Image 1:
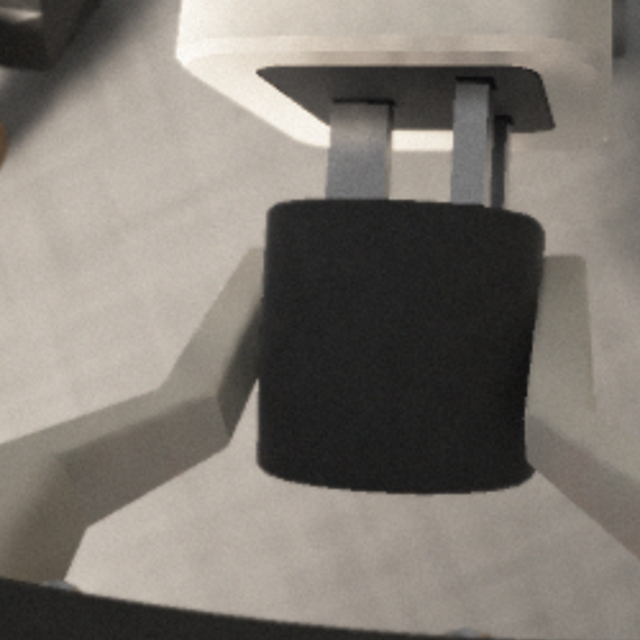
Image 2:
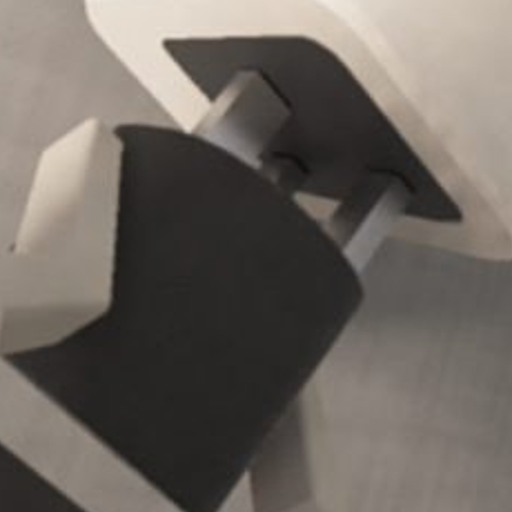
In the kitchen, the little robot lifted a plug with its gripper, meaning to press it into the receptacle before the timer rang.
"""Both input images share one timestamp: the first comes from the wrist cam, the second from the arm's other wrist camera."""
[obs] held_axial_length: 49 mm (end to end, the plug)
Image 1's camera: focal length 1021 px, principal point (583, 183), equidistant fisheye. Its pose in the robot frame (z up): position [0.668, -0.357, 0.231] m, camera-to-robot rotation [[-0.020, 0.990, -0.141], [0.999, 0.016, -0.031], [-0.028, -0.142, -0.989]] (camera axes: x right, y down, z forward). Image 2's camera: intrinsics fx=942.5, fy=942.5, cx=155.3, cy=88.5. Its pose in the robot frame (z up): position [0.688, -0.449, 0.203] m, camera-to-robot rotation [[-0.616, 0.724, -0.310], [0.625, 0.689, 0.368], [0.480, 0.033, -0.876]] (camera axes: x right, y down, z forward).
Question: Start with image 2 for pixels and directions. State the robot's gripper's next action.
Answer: It's lined up and straight, so guide it straight in.
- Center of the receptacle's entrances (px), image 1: (418, 102)
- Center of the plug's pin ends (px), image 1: (417, 104)
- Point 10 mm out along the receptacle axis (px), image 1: (415, 175)
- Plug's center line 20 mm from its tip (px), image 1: (409, 252)
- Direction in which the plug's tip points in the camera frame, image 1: [0.03, -0.99, 0.15]
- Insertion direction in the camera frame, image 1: [0.02, -0.99, 0.14]
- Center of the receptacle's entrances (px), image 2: (300, 126)
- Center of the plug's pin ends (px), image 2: (298, 126)
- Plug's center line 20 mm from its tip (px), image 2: (212, 237)
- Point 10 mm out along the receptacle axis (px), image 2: (258, 180)
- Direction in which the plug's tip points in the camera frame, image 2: [0.62, -0.72, 0.32]
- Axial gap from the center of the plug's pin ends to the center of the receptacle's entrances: 0 mm
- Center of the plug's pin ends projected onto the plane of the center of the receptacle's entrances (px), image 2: (299, 125)
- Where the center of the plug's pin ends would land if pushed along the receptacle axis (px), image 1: (417, 102)
